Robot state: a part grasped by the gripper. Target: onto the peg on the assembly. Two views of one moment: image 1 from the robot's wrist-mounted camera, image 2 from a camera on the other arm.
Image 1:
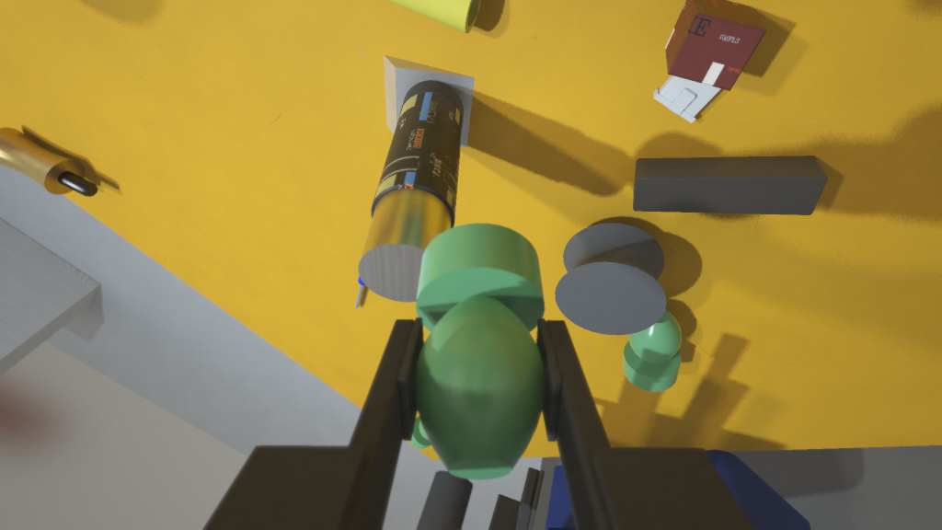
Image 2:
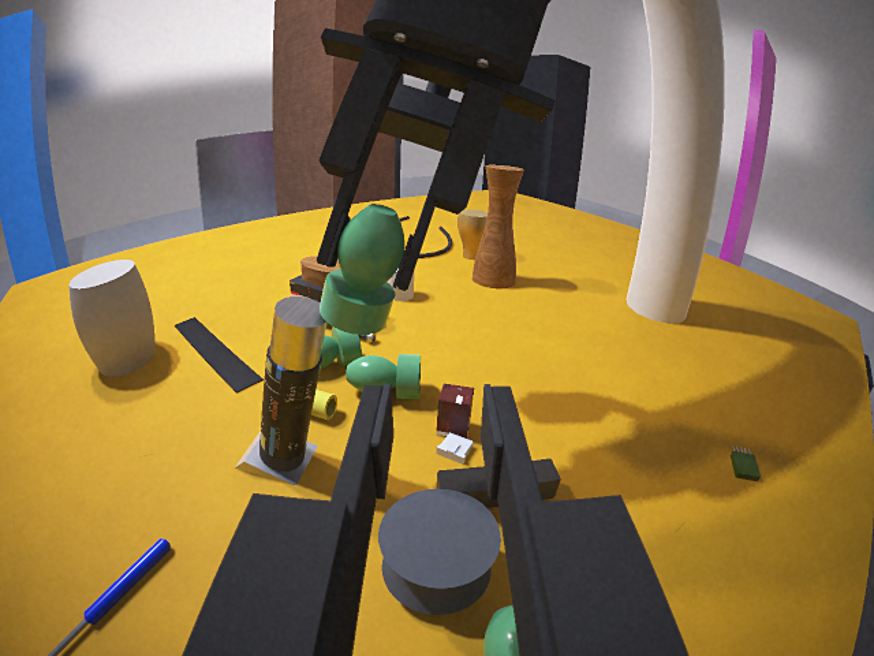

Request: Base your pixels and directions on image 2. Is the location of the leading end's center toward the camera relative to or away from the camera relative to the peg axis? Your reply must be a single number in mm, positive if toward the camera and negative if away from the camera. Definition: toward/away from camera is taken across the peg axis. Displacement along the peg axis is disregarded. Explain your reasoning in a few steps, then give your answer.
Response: Image 2: leading end at (353, 314), peg at (301, 311)
Image 1: leading end at (480, 266), peg at (402, 275)
Let g be the gap along the axis, d the offset away from image 2's camera, and s the offset to the right in image 2
s ≈ 21.6 mm
In image 2 it looks 2.4 mm out along the axis: 0.84 g + 0.54 d - 0.04 s = 2.4
In image 1 it looks -5.6 mm out along the axis: 0.75 g - 0.6 d - 0.27 s = -5.6
Solving: g = 2.3 mm, d = 2.5 mm
Answer: -2.5
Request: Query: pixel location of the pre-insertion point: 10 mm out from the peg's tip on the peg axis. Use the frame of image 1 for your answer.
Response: (396, 304)
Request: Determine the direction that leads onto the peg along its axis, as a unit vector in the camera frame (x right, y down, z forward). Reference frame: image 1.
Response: [0.01, -0.72, 0.69]
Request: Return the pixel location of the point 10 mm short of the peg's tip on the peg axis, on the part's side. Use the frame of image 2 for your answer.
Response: (305, 290)
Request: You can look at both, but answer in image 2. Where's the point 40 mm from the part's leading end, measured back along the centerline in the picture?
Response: (377, 228)
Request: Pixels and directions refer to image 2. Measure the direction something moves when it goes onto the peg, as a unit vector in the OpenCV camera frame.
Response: [-0.32, 0.81, 0.49]
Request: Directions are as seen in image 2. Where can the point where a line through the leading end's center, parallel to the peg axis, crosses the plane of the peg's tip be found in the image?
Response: (351, 318)
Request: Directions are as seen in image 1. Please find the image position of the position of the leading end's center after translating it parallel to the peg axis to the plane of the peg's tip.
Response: (480, 260)
